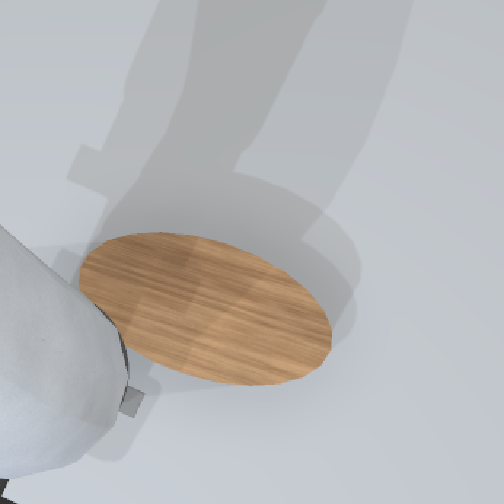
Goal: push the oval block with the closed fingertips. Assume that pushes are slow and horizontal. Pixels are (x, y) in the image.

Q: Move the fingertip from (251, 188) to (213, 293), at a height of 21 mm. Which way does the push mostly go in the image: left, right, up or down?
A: down

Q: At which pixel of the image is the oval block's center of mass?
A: (204, 309)

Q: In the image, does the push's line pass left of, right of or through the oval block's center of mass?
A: Through it

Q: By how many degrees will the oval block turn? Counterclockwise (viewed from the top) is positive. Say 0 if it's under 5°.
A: 0
